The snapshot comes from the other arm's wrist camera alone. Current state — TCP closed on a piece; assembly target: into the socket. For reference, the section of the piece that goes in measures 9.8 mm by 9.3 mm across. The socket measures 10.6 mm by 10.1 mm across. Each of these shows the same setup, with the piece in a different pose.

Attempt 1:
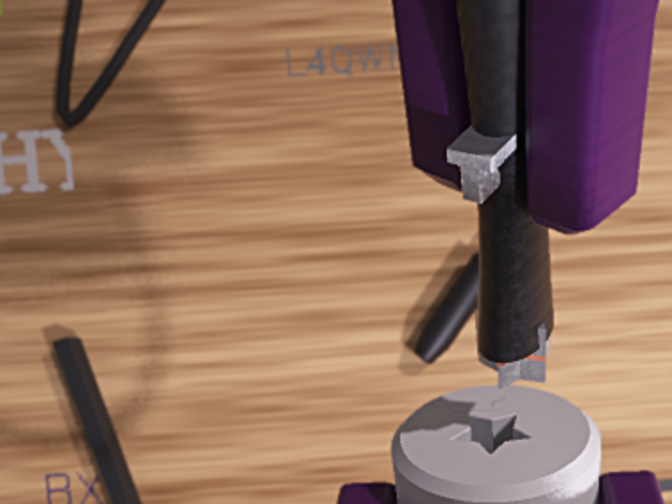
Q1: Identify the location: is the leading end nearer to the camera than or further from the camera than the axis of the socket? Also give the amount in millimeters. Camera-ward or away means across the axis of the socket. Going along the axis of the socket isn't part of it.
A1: 1 mm further

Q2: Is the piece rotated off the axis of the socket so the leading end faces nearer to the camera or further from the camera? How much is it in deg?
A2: 14 deg further

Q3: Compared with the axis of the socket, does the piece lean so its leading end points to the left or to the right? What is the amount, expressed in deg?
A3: 0 deg

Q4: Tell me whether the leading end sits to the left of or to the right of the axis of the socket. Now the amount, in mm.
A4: 4 mm right
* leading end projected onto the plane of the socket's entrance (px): (518, 427)

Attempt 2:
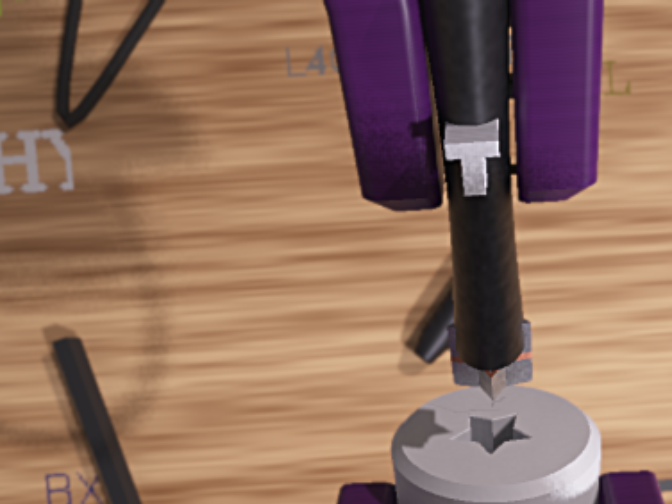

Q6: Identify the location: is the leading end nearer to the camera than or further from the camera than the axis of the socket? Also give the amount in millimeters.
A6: 3 mm nearer

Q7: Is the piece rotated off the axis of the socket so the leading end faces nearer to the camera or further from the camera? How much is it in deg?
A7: 10 deg further

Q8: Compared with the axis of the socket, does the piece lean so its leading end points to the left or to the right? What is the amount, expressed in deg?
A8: 2 deg right

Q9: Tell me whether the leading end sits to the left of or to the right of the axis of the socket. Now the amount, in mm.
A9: 1 mm right
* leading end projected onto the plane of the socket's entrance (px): (496, 444)

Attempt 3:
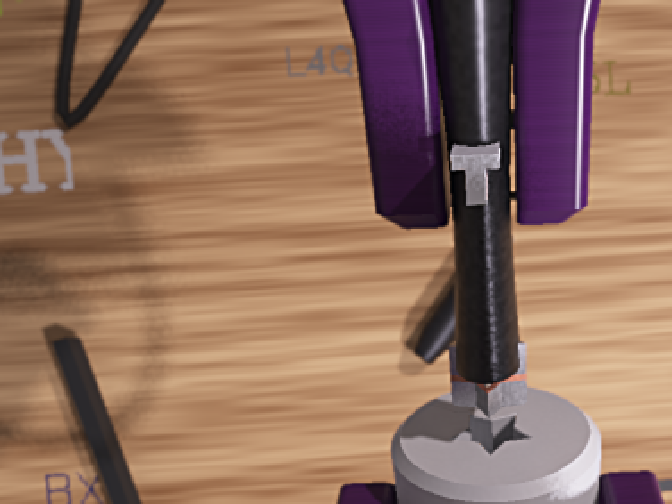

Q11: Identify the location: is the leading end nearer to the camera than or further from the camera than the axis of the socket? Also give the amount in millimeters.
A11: 0 mm

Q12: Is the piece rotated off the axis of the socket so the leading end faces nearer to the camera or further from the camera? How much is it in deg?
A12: 0 deg

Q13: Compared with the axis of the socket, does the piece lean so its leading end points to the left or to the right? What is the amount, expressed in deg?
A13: 0 deg

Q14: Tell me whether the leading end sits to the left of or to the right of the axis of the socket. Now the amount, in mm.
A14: 0 mm
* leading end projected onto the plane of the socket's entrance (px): (491, 431)

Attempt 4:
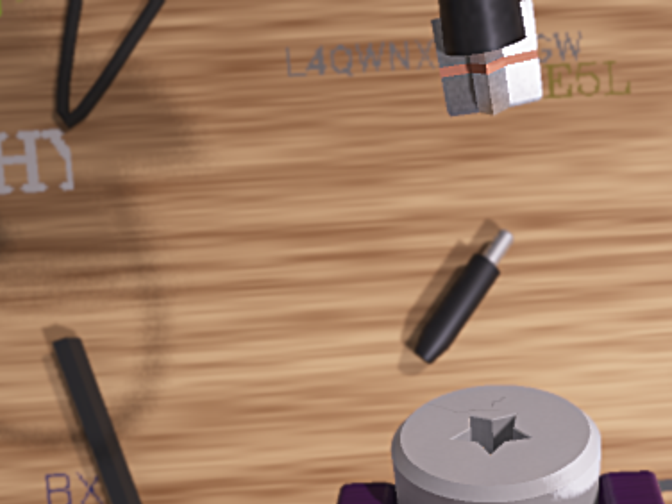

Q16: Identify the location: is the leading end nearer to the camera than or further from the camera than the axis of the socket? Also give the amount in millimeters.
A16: 1 mm nearer

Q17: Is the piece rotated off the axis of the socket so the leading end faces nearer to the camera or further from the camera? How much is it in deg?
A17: 1 deg nearer

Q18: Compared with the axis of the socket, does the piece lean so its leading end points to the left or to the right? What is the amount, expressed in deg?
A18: 7 deg right

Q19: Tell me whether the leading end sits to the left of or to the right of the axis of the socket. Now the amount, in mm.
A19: 2 mm right
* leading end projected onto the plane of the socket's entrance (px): (505, 434)
